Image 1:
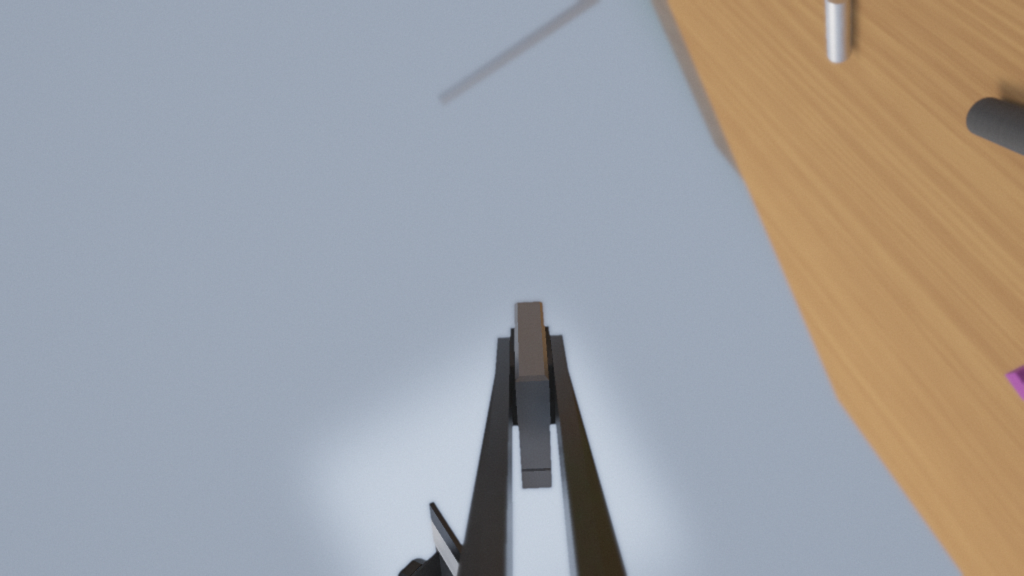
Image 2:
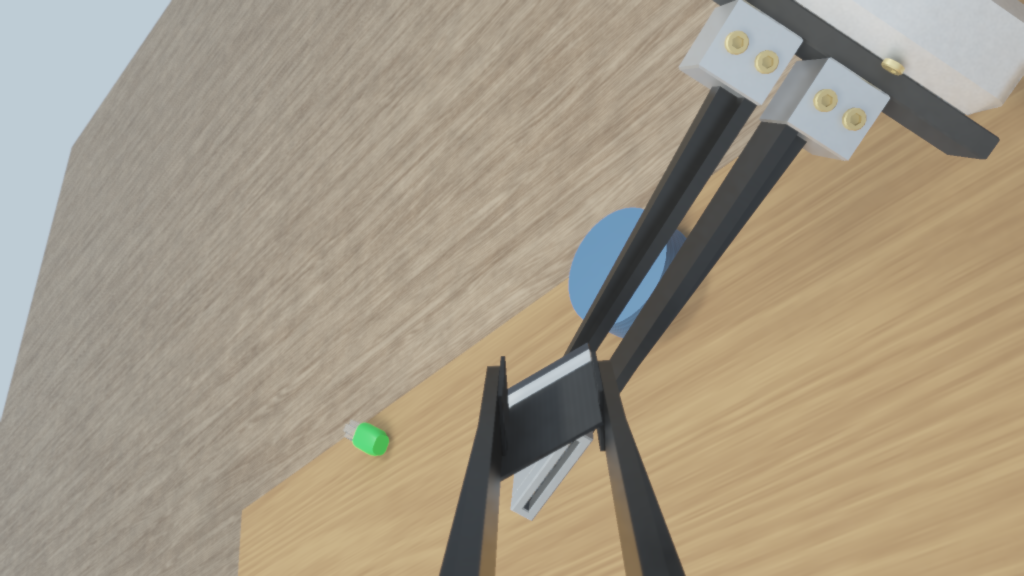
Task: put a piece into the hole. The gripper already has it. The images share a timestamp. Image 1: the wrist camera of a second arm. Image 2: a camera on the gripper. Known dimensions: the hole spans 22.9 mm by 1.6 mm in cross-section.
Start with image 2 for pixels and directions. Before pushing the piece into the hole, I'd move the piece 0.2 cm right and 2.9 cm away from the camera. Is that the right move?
No. Tilt the piece's back end 2° left and 4° away from the camera, pivoting on its tip. Turn it 26° counterclockwise, as seen from its back end. Then make that move, and push it straight in.
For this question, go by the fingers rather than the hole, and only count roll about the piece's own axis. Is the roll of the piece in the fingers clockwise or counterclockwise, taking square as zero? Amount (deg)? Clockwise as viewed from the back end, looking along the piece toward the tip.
counterclockwise, 29°
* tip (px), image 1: (453, 536)
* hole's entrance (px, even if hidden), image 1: (535, 444)
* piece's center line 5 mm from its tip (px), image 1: (455, 556)
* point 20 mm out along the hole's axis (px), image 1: (538, 512)
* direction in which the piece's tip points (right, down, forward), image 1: [-0.05, -0.90, -0.43]
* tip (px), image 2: (545, 369)
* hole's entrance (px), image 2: (550, 476)
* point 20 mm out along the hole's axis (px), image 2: (548, 531)
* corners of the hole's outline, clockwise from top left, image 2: (574, 439), (580, 443), (528, 511), (523, 508)
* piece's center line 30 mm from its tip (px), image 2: (548, 434)
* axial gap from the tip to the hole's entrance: 0.1 cm
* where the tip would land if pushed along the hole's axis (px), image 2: (545, 367)
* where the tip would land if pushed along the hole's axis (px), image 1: (452, 532)
